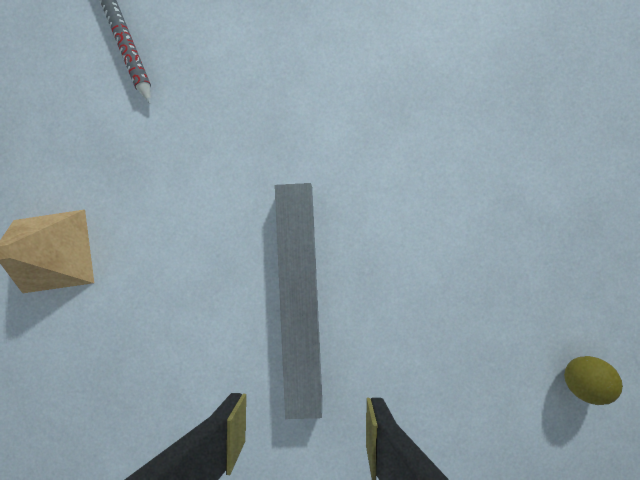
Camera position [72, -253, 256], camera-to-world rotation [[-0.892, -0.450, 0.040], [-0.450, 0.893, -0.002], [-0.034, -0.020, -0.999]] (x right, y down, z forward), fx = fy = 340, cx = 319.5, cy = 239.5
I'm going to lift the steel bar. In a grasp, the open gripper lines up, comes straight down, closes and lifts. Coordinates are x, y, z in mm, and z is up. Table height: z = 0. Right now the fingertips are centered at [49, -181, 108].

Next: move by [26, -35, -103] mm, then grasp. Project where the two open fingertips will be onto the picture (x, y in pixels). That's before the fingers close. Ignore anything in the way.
[271, 288] and [341, 290]

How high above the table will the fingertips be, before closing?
5 mm

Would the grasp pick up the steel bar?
Yes.

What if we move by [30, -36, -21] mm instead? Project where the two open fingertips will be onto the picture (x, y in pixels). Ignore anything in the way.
[235, 303] and [339, 306]

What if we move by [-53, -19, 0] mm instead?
[374, 434] and [497, 438]

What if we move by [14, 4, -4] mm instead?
[217, 405] and [332, 409]

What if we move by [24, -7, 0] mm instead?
[204, 377] and [323, 381]

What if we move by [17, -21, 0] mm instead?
[234, 356] and [353, 359]

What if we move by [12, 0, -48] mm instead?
[248, 365] and [338, 368]

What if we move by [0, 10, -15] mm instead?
[244, 420] and [352, 424]
